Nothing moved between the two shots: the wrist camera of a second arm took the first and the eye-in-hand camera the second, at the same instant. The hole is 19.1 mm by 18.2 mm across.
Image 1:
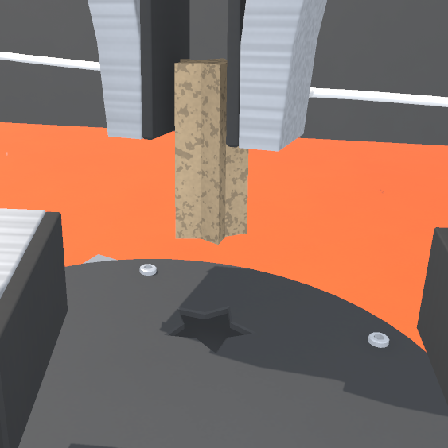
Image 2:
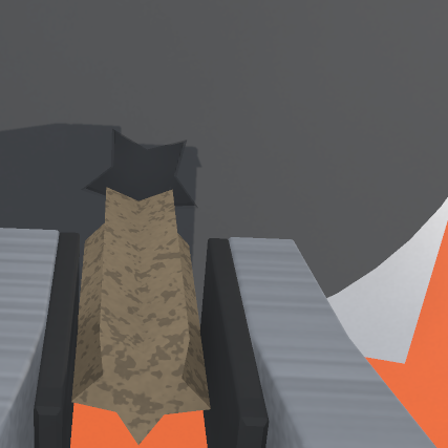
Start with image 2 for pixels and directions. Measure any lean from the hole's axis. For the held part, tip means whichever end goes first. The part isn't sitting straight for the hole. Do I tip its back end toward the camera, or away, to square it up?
Toward
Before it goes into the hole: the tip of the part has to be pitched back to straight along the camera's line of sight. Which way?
Away from the lens
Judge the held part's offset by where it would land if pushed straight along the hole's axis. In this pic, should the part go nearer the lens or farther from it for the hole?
Farther
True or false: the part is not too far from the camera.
True
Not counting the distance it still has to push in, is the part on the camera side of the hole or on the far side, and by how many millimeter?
On the camera side, 2 mm.
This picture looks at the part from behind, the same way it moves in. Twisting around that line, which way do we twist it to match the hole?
Clockwise.
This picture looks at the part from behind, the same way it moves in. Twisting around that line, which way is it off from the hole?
Counterclockwise.
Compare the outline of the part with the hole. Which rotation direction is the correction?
Clockwise
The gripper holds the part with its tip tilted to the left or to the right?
The tip is tilted to the left.
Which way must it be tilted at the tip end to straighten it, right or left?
right
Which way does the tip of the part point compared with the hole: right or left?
Left
